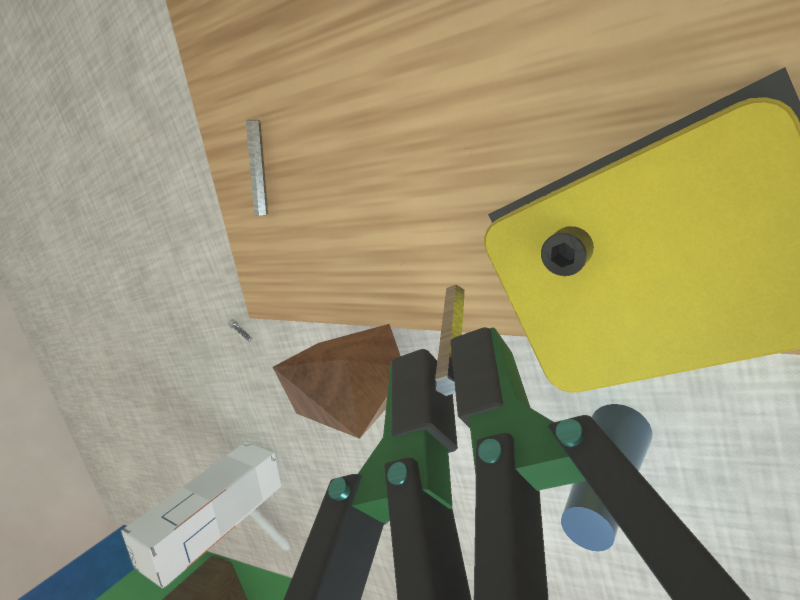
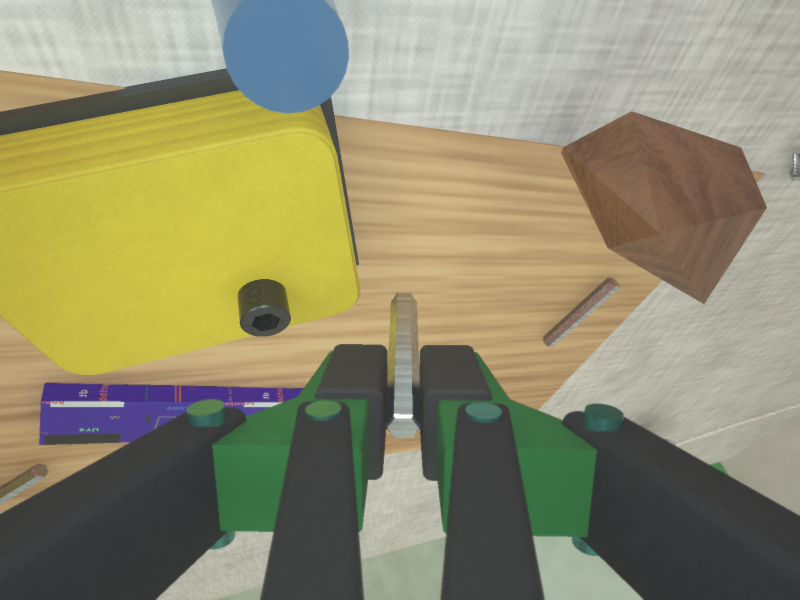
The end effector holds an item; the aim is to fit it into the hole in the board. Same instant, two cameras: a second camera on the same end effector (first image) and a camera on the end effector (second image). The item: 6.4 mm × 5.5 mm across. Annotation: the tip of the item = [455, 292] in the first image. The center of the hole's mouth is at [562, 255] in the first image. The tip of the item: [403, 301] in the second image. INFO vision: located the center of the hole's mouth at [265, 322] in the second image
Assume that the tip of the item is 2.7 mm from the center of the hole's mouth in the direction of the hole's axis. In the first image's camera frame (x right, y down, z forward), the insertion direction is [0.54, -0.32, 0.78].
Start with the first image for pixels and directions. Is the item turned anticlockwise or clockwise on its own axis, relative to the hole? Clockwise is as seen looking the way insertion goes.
Clockwise

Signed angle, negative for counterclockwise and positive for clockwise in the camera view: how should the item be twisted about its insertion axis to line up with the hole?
-6°

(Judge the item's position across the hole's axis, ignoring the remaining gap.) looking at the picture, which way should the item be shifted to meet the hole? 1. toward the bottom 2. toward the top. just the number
2

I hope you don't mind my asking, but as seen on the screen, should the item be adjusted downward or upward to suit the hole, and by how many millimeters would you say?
Upward, 16 mm

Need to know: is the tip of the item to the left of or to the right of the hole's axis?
Left

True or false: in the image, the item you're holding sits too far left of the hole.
True

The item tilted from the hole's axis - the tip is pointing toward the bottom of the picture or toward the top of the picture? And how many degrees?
Up, 10°

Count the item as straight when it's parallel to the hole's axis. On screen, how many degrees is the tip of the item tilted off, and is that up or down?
10°, up

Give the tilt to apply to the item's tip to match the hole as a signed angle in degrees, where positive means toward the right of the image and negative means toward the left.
+23°

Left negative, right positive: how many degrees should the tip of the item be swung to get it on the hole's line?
23°

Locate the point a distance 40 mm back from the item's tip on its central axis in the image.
[447, 381]

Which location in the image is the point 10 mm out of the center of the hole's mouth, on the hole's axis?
[551, 265]

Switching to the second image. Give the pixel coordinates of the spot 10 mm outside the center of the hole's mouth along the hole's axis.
[270, 356]

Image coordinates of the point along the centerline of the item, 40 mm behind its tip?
[403, 419]

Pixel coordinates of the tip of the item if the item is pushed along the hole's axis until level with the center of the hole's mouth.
[400, 292]

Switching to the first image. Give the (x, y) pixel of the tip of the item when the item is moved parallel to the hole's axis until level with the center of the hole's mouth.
[459, 289]

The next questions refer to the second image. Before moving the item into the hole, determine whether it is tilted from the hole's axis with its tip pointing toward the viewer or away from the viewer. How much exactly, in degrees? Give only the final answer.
Away, 21°

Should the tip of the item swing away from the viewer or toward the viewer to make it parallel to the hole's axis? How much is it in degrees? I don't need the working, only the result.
Toward, 21°
